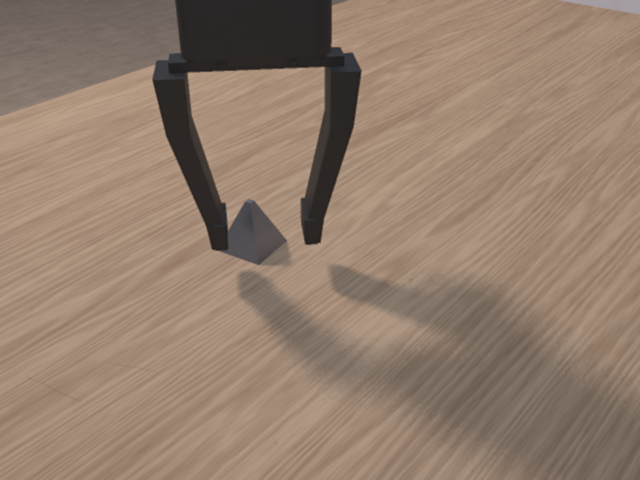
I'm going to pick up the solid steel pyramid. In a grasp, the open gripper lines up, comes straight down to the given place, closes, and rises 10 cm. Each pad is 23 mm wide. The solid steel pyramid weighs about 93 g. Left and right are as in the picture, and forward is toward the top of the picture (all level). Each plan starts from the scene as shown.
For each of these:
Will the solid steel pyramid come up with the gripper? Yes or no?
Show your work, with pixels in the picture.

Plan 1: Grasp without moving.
Open fingertips: [228, 238] and [302, 233]
Their height above the table: 22 mm
Way in: clear.
Between the pads: nothing. They close 5 mm to the side of it.
Answer: No

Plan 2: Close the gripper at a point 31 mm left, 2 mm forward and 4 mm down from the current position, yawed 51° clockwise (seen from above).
Open fingertips: [190, 226] and [236, 254]
Their height above the table: 18 mm
Way in: clear.
Between the pads: nothing. They close 8 mm to the side of it.
Answer: No

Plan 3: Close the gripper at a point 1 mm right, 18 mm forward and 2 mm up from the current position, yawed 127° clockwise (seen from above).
Open fingertips: [247, 234] and [287, 202]
Their height above the table: 24 mm
Way in: clear.
The fingers overlap it by 8 mm from their tips.
Width at the pads: 9 mm
Once gripped, the pads press on it about 25° from head-on.
Weight: about 93 g
Center of mass: [251, 233], 3 mm horizontally from the middle of where it's gripped
The pads can hold that.
Answer: Yes

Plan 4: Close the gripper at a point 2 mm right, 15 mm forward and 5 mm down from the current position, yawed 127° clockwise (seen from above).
Open fingertips: [250, 245] and [289, 212]
Their height above the table: 17 mm
Way in: clear.
The fingers overlap it by 11 mm from their tips.
Width at the pads: 15 mm
Once gripped, the pads press on it about 25° from head-on.
Weight: about 93 g
Center of mass: [251, 233], 6 mm horizontally from the middle of where it's gripped
The pads can hold that.
Answer: Yes

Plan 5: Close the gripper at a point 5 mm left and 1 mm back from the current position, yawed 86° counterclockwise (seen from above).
Open fingertips: [257, 217] and [255, 257]
Their height above the table: 22 mm
Way in: a finger hits the solid steel pyramid at [250, 203].
Answer: No

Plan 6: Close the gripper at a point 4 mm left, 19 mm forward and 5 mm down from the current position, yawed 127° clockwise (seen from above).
Open fingertips: [241, 241] and [281, 209]
Their height above the table: 17 mm
Way in: clear.
The fingers overlap it by 14 mm from their tips.
Width at the pads: 15 mm
Once gripped, the pads press on it about 25° from head-on.
Weight: about 93 g
Center of mass: [251, 233], 3 mm horizontally from the middle of where it's gripped
The pads can hold that.
Answer: Yes
